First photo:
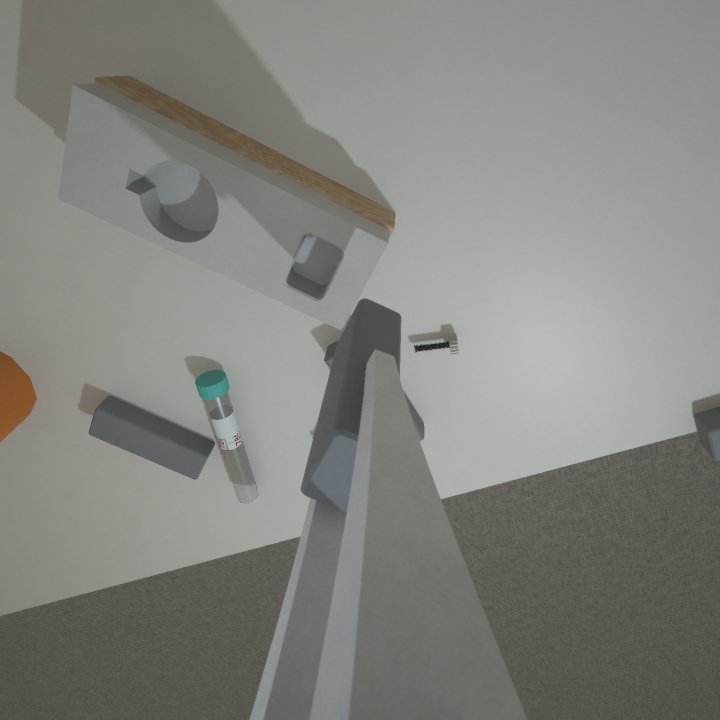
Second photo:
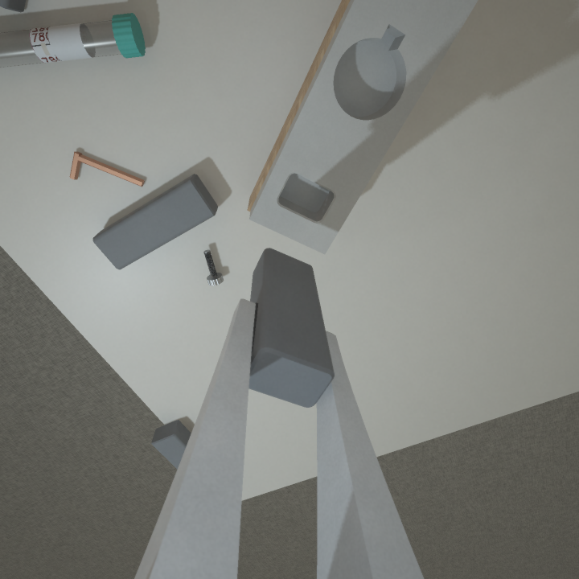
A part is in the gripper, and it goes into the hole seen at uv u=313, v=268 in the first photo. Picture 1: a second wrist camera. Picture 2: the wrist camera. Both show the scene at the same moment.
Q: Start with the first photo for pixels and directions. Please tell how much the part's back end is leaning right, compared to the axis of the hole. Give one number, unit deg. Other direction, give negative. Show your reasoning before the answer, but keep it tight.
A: Leading end at [368, 331]
50 mm back along its center line: [357, 404]
If it were straight, that would be at [357, 404]
The difference has a component of 0.0 px left
At about 3.02 px/mm, that's 0.0 / 3.02 = 0.0 mm
Its back end leans asin(0.0 / 50) = 0° that way
Answer: 0

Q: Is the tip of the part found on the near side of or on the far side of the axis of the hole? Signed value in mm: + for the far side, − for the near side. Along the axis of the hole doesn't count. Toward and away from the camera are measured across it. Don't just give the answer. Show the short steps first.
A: The first photo: leading end at [368, 331], hole at [313, 268]
The second photo: leading end at [282, 270], hole at [306, 198]
Let g be the gap along the axis, d the offset away from the first photo's camera, and s the offset to the right in the first photo
s ≈ 31.2 mm
In the first photo it looks 13.8 mm out along the axis: 0.4 g + 0.9 d - 0.16 s = 13.8
In the second photo it looks 32.2 mm out along the axis: 0.29 g - 0.52 d + 0.8 s = 32.2
Solving: g = 34.7 mm, d = 5.4 mm
Answer: 5.4

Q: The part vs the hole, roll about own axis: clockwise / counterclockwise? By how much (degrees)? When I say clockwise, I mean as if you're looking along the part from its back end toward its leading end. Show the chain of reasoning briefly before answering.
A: Across its leading end, its midline runs from [350, 323] to [386, 339]
Matched to the hole, that would run from [350, 323] to [386, 340]
So it's rolled about 1° counterclockwise
Answer: 1 deg counterclockwise

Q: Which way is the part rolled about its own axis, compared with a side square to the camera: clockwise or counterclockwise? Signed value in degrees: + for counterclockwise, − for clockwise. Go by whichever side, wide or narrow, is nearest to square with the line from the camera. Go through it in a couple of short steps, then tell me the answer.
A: Across its leading end, its midline runs from [350, 323] to [386, 339]
Square to the camera, that would run from [348, 328] to [388, 334]
So it's rolled about 18° clockwise
Answer: -18

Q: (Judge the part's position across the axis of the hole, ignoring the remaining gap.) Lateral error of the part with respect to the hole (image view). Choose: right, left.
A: Right
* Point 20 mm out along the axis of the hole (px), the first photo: [305, 284]
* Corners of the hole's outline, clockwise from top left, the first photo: [305, 232], [344, 251], [320, 301], [283, 283]
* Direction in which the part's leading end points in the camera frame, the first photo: [0.10, -0.52, 0.85]
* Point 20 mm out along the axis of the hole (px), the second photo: [309, 209]
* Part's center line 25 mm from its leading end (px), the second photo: [284, 294]
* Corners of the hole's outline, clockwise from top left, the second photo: [292, 171], [336, 194], [319, 223], [276, 202]
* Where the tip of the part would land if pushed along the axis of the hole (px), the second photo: [281, 244]
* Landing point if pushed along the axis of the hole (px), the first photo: [373, 297]
